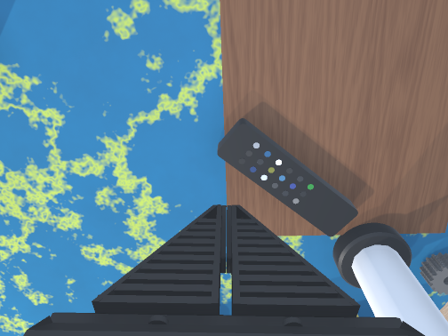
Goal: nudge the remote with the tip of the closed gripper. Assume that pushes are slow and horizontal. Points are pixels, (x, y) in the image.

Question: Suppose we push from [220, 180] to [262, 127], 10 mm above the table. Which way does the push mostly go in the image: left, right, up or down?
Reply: up

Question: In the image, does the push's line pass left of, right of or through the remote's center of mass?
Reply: Left of it

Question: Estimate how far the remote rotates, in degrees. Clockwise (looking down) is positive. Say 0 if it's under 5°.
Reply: 32
